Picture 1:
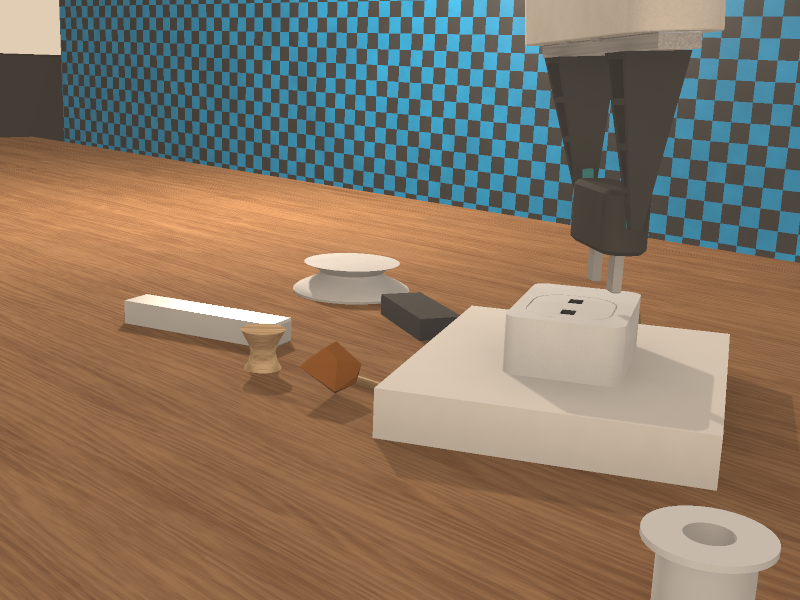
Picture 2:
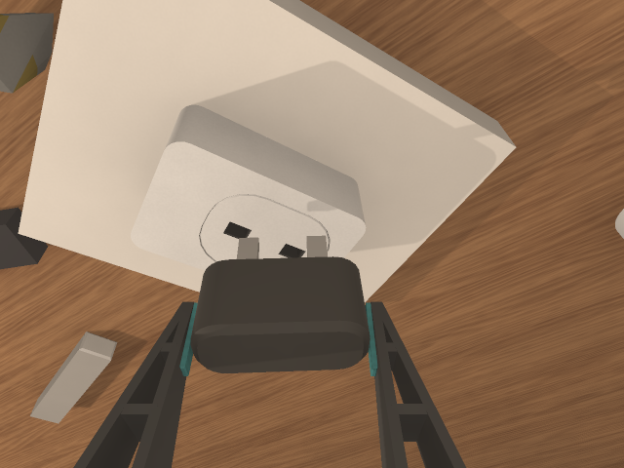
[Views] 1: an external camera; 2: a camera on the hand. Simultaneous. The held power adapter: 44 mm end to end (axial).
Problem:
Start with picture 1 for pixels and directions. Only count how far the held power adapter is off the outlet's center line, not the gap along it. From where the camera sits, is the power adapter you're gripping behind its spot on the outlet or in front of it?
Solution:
In front
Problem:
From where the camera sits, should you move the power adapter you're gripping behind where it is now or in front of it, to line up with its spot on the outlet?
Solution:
Behind
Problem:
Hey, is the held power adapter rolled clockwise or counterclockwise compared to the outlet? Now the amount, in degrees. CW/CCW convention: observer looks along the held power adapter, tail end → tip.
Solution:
counterclockwise, 29.8°
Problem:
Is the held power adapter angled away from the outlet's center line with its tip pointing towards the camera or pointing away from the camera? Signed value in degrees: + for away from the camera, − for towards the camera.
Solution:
0.3
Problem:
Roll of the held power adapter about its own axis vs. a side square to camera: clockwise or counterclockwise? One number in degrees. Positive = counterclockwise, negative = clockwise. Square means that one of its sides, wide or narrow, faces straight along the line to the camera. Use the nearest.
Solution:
23.5
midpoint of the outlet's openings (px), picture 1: (572, 306)
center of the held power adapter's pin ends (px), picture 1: (603, 286)
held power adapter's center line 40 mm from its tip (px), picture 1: (611, 192)
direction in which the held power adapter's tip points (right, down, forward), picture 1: [-0.04, 0.97, 0.23]
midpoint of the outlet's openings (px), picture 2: (265, 242)
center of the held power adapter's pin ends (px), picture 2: (282, 240)
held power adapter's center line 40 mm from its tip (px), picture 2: (281, 341)
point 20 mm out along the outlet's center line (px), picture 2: (262, 283)
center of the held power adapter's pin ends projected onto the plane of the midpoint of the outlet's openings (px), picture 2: (283, 219)
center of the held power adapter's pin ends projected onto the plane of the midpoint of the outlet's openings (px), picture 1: (601, 310)
